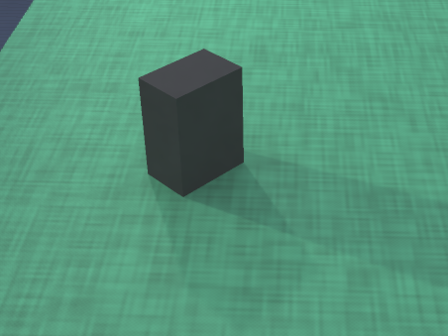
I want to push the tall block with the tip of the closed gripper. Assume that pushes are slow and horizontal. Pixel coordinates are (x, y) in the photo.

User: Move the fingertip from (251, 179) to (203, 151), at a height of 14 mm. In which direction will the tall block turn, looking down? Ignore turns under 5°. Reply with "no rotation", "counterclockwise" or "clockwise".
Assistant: no rotation
